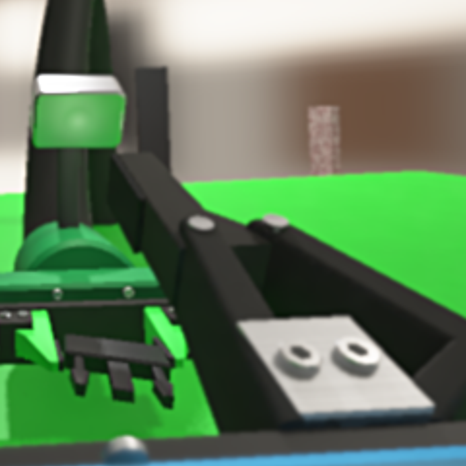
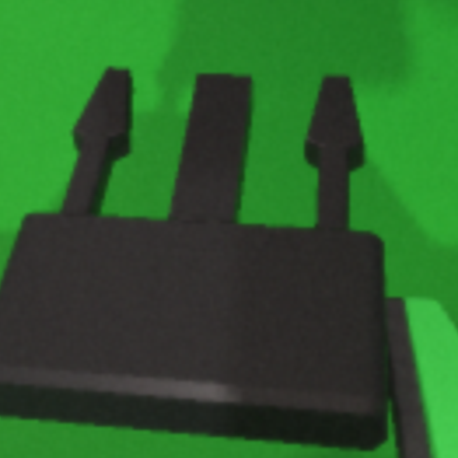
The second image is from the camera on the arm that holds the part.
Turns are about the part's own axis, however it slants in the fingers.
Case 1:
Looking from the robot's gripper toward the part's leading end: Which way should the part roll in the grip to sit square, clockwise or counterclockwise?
Clockwise
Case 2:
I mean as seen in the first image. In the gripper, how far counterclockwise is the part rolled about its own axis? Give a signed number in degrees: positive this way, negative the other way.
-6
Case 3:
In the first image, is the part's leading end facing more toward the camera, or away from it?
Toward
